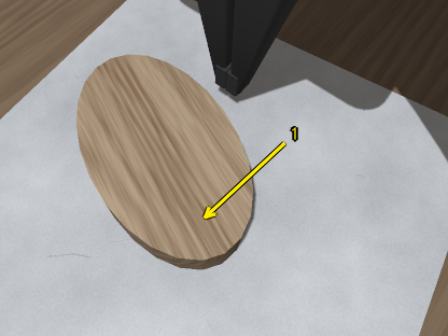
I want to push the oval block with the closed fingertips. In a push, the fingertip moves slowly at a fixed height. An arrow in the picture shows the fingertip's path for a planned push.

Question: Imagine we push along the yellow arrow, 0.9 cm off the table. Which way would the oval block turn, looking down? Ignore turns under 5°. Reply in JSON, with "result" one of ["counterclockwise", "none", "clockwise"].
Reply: {"result": "clockwise"}
